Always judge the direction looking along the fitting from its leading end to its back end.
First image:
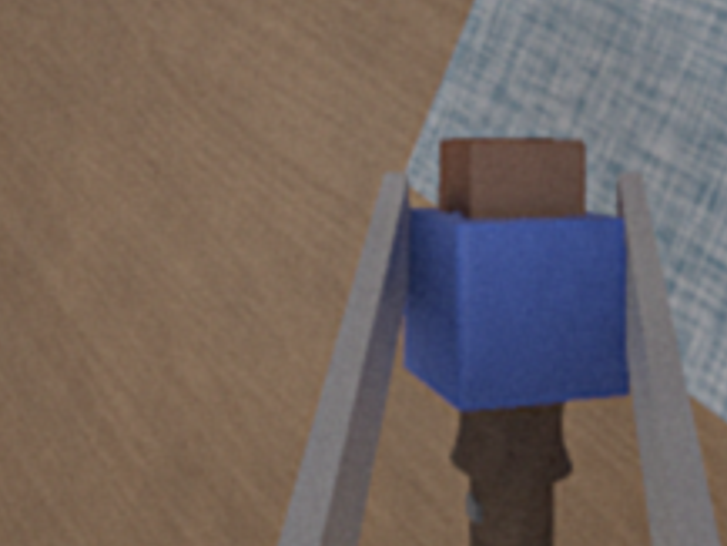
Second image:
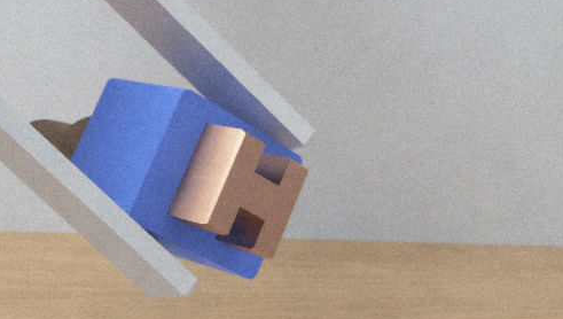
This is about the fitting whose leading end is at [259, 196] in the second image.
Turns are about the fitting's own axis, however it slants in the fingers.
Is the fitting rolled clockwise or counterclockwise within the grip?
Counterclockwise
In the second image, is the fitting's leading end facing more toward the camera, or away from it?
Toward
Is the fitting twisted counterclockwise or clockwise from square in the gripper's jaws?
Counterclockwise
